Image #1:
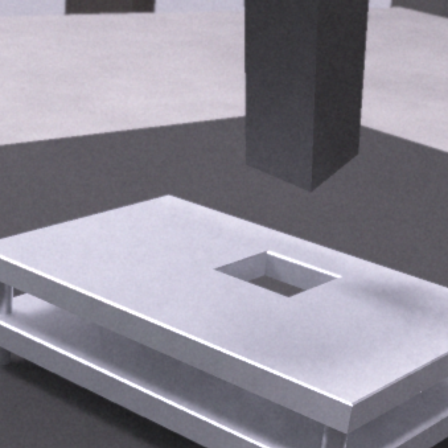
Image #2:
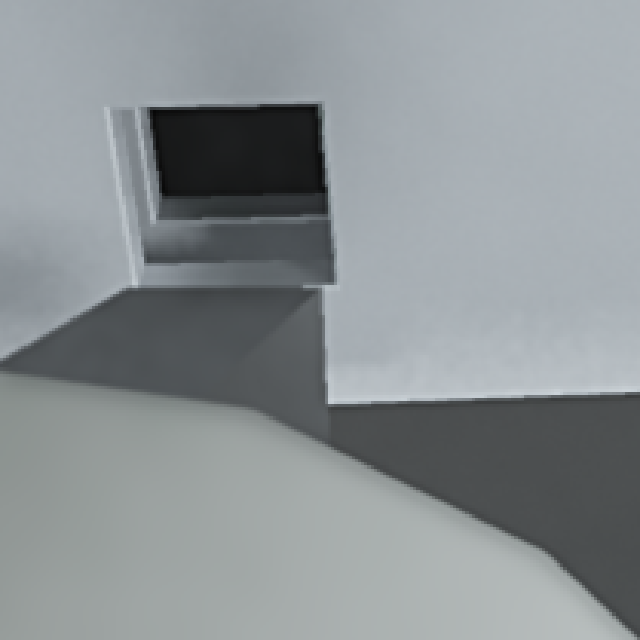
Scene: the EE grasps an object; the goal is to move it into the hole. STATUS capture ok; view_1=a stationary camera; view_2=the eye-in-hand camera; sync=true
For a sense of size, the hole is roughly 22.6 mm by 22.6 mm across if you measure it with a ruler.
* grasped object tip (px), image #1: (302,159)
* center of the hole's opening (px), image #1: (277,272)
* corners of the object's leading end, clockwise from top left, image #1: (245,164), (293,128), (358,153), (311,192)
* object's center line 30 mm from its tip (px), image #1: (305,50)
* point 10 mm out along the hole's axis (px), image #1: (282,235)
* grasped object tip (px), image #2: (230,382)
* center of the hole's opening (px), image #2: (226,201)
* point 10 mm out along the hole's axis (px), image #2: (218,242)
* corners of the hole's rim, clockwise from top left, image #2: (109,110), (319,104), (335,286), (137,293)
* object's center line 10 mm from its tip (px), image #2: (208,403)
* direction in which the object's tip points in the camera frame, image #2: [0.00, -0.26, 0.97]
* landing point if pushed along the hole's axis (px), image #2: (249,254)
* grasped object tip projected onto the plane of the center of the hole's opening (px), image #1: (286,265)
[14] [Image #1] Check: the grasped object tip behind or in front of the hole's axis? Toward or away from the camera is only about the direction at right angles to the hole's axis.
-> behind
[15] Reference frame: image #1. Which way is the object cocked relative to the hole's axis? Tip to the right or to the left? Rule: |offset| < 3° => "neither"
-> right
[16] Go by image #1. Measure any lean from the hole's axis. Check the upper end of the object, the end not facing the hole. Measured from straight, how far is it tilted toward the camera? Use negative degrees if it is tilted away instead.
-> 20°
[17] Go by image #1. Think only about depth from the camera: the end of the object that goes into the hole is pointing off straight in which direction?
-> Away from the camera
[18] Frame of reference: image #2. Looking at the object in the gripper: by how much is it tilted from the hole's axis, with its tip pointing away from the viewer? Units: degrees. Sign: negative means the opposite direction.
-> +18
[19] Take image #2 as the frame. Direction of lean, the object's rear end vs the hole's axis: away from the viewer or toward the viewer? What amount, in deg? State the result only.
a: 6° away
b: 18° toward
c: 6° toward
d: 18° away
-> b
